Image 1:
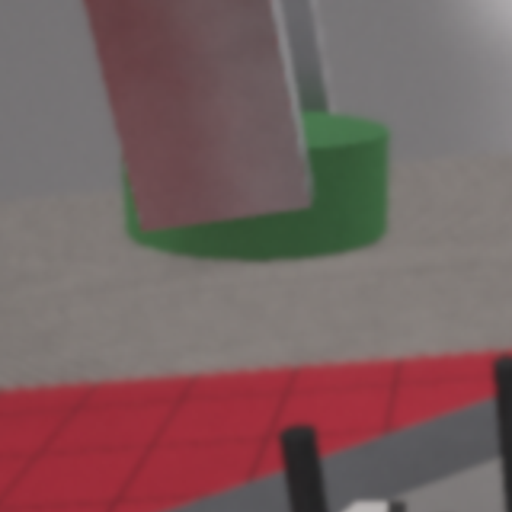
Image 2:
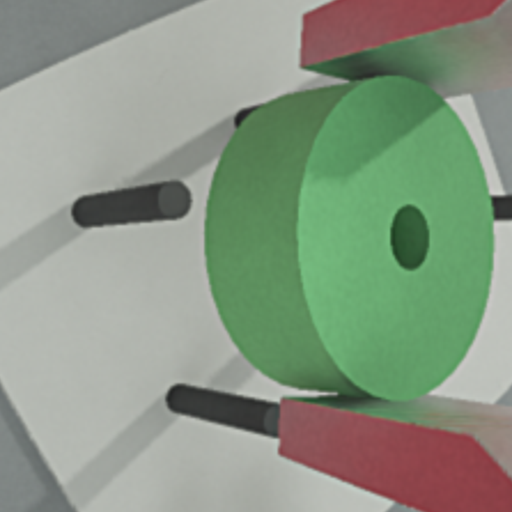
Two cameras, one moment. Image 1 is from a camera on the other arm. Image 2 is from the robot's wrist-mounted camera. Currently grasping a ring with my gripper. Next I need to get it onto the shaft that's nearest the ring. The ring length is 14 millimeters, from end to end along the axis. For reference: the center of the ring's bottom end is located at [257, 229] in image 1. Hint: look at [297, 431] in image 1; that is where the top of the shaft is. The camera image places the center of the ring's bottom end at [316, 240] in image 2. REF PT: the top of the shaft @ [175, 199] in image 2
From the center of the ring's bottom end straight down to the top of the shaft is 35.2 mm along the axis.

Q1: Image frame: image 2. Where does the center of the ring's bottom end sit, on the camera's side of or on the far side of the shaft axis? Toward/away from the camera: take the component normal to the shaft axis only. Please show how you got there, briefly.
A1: Image 2: leading end at [316, 240], shaft at [175, 199]
Image 1: leading end at [257, 229], shaft at [297, 431]
Let g be the gap along the axis, d the offset away from image 2's camera, and s the offset downward in image 2
s ≈ 7.2 mm
In image 2 it looks 16.8 mm out along the axis: 0.51 g + 0.86 d - 0.04 s = 16.8
In image 1 it looks 29.6 mm out along the axis: 0.92 g - 0.39 s = 29.6
Solving: g = 35.2 mm, d = -1.0 mm
So: camera's side
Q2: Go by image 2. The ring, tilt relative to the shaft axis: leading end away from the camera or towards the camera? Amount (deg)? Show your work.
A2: If it were straight, the ring would be seen about 40° from end-on
It's seen about 48° from end-on
Its tail end leans 48 - 40 = 8° away from the camera, so its leading end points towards the camera
So: towards, 8°
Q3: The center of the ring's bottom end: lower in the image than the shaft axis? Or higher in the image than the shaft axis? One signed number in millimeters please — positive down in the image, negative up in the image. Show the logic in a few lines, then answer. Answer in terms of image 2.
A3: Leading end at [316, 240], shaft at [175, 199]
Gap along the axis ≈ 35.2 mm
Pushed straight on, it lands at [172, 246]
Its miss has a component of 45.9 px down in the image
Scale that way ≈ 6.39 px/mm
Offset = 45.9 / 6.39 = 7.2 mm
So: 7.2
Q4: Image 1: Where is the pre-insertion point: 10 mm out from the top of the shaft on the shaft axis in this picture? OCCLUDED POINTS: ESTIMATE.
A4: [288, 373]
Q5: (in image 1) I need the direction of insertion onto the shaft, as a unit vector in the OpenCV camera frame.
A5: [0.11, 0.93, 0.35]
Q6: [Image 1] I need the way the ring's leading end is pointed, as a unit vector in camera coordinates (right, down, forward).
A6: [-0.02, 0.94, 0.34]
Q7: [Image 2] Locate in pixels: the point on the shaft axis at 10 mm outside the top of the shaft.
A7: [209, 195]
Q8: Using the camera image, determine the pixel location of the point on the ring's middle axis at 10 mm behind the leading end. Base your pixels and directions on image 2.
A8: [379, 238]
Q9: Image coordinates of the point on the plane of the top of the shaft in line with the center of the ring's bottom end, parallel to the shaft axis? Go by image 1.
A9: [292, 451]
